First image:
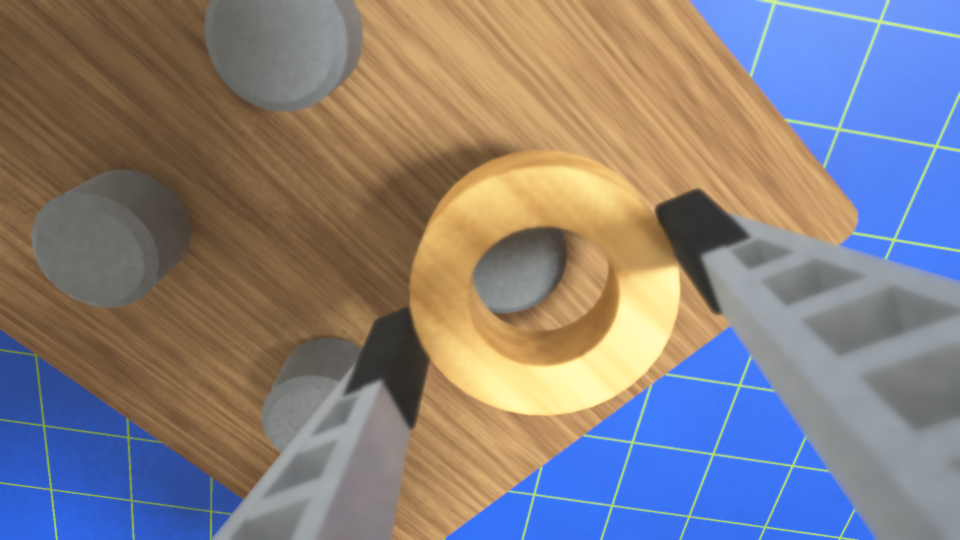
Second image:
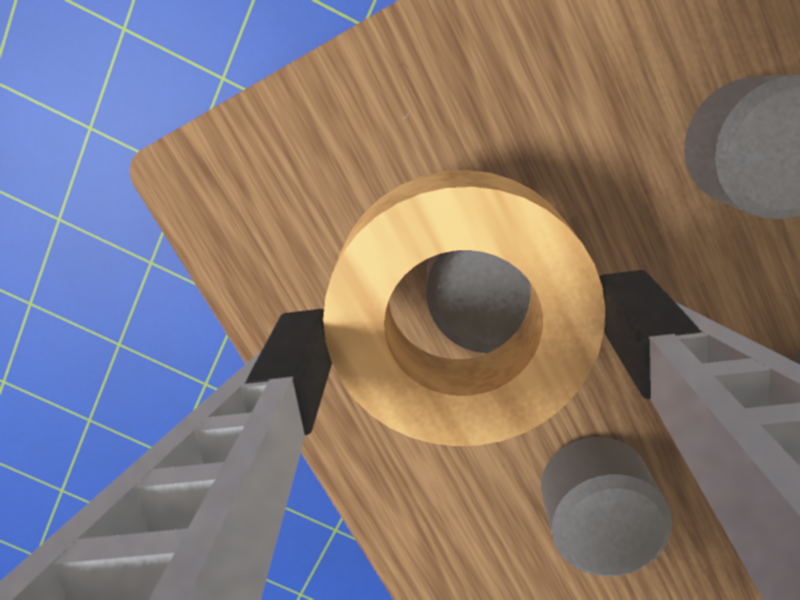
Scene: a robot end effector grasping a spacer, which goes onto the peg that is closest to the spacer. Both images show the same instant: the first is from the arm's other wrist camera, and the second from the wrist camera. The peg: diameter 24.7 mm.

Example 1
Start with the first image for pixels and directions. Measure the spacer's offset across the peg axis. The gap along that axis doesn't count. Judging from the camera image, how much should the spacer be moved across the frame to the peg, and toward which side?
7 mm toward the left
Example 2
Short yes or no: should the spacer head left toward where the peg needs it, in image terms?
Yes
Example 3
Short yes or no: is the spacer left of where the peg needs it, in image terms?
No
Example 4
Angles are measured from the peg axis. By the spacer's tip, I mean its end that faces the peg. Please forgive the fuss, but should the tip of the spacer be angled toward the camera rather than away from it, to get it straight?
Yes
